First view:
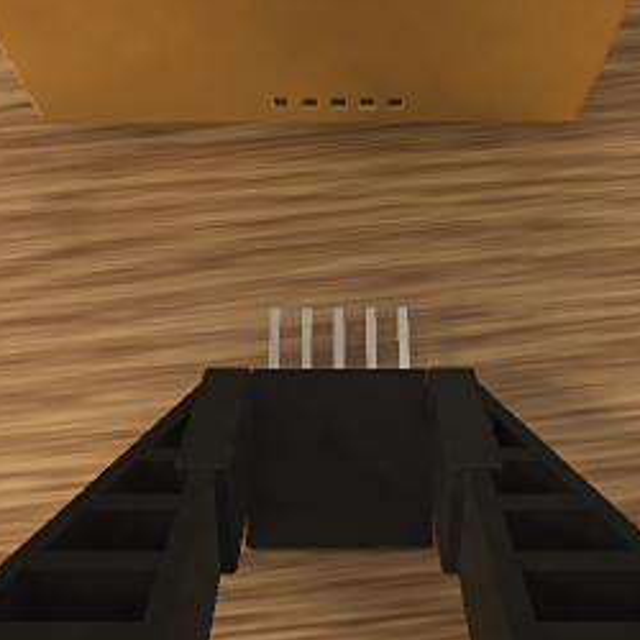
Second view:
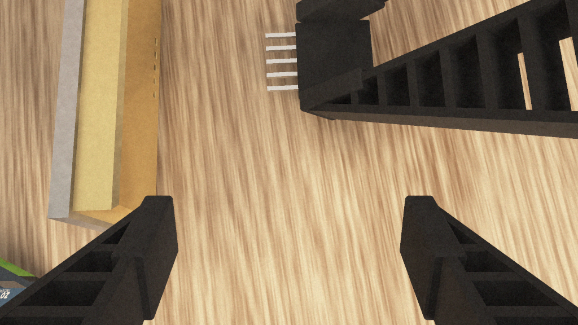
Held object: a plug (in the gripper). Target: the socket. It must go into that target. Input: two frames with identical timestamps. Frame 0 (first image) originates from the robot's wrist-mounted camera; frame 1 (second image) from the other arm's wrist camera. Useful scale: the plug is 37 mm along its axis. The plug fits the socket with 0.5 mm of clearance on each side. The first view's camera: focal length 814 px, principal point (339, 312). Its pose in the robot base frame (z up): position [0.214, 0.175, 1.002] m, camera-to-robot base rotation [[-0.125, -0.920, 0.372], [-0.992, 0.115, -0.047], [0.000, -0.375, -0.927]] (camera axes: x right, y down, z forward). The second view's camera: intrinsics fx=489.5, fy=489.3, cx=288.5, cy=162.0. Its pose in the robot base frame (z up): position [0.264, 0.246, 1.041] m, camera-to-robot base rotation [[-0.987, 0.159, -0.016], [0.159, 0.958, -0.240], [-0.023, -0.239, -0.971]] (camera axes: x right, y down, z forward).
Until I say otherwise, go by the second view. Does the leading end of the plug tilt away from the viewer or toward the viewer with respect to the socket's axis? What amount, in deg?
0 deg
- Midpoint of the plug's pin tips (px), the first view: (338, 309)
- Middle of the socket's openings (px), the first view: (338, 103)
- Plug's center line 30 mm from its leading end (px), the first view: (339, 498)
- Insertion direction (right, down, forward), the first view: [0.00, -0.93, 0.38]
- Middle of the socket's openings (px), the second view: (155, 66)
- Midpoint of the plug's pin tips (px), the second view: (266, 62)
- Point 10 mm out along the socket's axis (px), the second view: (183, 65)
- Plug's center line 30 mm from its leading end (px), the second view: (351, 58)
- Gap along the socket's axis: 39.5 mm
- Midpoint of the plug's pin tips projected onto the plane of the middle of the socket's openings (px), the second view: (155, 67)
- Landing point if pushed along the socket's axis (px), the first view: (338, 105)
